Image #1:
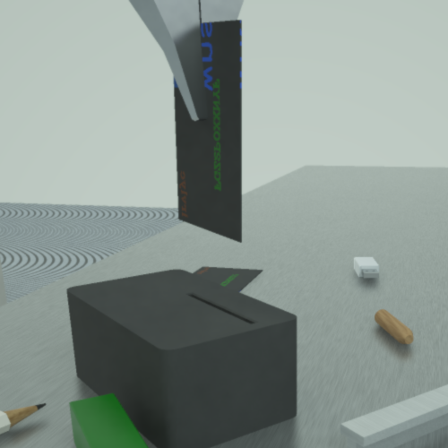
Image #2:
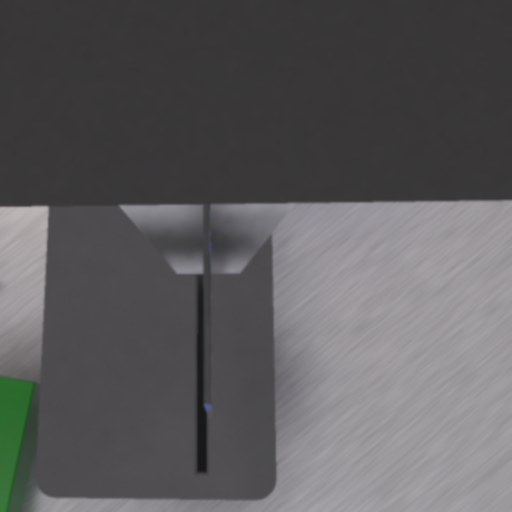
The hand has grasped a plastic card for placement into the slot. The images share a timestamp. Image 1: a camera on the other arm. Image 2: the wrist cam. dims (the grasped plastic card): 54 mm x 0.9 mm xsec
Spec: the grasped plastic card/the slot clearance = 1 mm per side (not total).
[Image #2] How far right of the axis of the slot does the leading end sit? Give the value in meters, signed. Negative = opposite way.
0.0026
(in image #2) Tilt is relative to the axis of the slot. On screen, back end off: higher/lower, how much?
Lower, 3°
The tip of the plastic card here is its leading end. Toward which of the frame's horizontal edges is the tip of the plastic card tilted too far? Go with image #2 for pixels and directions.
Toward the top edge
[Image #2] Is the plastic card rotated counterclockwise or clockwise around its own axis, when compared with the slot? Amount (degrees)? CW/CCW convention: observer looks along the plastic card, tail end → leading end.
0°
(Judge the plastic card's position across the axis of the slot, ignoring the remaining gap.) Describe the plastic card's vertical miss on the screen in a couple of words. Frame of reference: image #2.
Too far up
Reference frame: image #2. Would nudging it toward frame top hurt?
Yes
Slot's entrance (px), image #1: (219, 307)
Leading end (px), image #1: (208, 230)
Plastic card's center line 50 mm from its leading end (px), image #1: (205, 115)
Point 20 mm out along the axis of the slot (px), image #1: (217, 264)
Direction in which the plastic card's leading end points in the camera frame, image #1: [-0.02, 0.93, 0.36]
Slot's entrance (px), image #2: (202, 370)
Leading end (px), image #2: (210, 306)
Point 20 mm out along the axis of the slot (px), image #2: (200, 360)
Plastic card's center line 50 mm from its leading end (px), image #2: (208, 260)
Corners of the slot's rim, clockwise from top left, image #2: (197, 274), (207, 274), (206, 472), (196, 472)
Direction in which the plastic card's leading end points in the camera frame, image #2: [0.05, 0.17, 0.98]
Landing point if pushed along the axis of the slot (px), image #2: (210, 330)
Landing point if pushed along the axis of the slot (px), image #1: (211, 300)
